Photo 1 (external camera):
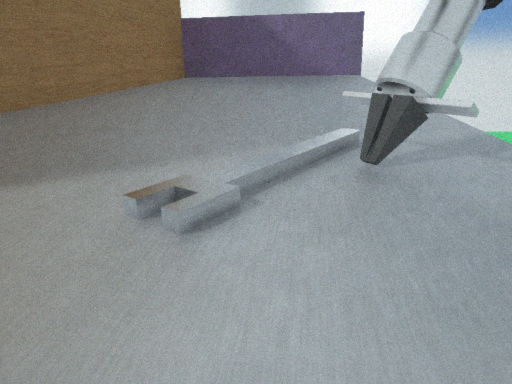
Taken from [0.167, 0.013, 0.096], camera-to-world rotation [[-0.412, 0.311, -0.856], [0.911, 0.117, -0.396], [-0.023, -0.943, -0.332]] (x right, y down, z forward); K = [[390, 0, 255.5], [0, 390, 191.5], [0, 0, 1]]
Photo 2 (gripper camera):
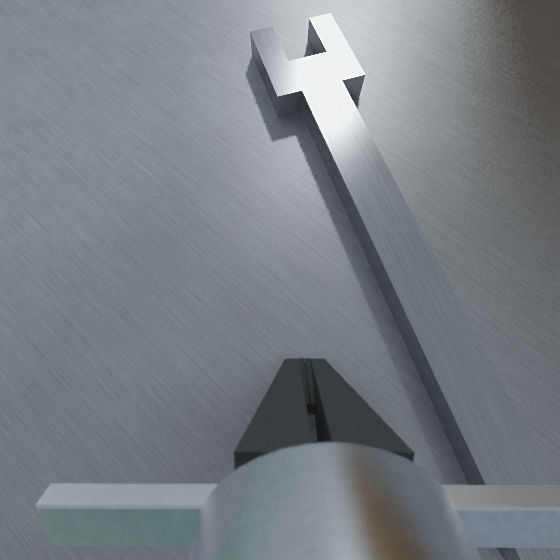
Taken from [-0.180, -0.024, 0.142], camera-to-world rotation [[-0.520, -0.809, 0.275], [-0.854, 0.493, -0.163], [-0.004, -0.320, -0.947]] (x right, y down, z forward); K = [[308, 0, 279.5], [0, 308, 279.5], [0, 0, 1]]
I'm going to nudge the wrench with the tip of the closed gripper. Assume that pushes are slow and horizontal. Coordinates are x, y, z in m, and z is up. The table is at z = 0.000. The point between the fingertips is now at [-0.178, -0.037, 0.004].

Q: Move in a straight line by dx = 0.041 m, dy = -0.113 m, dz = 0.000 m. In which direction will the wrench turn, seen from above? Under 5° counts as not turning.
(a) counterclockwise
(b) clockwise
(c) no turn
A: a
